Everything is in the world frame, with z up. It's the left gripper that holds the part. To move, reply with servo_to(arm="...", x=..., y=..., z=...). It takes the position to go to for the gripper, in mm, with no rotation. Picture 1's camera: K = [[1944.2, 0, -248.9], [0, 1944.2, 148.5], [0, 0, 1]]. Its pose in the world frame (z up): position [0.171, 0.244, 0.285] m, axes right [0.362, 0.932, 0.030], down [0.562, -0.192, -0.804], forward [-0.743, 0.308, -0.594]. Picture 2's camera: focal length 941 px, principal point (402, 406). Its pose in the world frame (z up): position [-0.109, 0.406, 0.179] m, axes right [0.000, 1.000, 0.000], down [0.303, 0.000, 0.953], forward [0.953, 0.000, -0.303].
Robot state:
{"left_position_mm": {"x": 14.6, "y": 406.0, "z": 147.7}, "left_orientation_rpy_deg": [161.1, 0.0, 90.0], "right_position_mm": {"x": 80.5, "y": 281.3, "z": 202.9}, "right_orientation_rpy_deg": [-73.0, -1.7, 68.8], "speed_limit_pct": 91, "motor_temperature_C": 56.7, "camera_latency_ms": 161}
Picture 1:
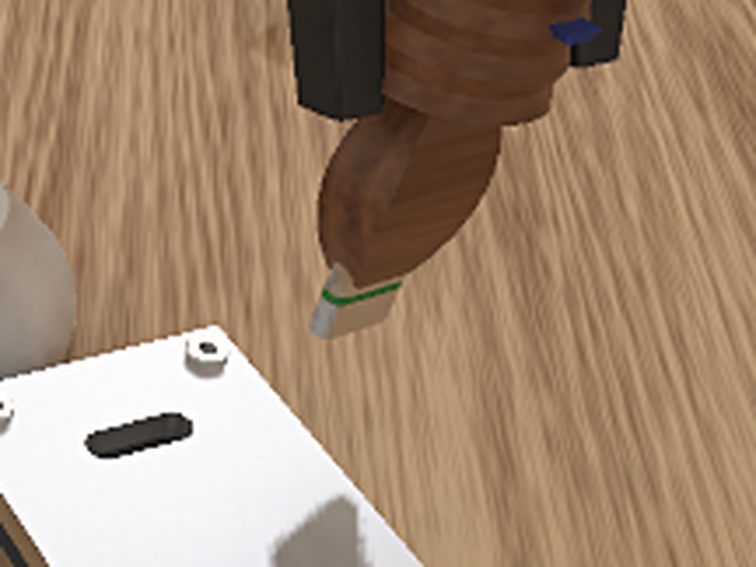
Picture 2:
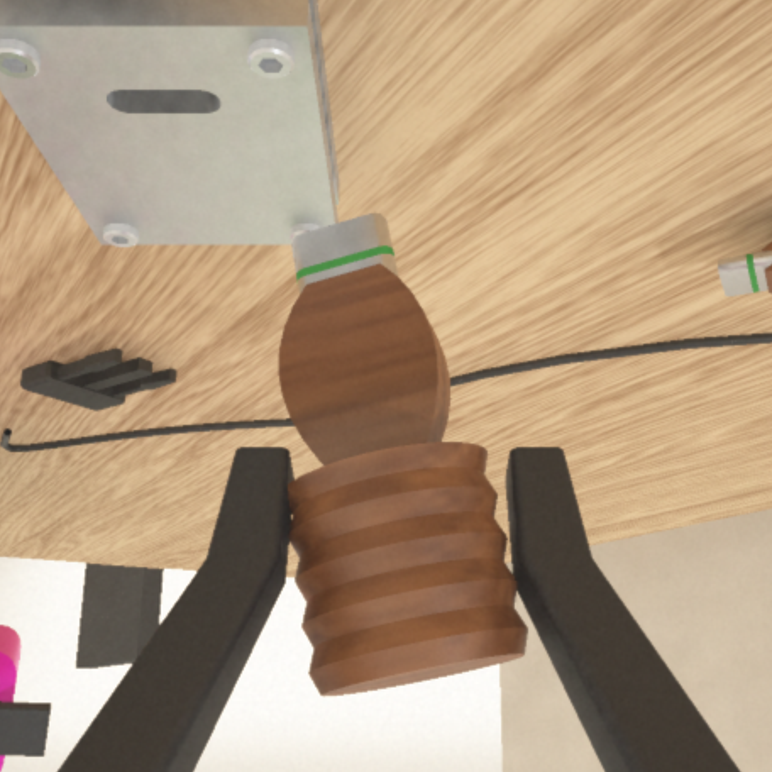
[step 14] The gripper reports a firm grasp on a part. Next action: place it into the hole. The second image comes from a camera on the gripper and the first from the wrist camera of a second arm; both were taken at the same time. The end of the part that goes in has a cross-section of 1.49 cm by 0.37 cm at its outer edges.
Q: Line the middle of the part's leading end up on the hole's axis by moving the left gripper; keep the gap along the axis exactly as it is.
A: servo_to(arm="left", x=8.8, y=380.0, z=147.7)
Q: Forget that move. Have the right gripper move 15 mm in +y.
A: servo_to(arm="right", x=80.5, y=296.3, z=202.9)
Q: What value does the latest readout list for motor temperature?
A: 56.7 C
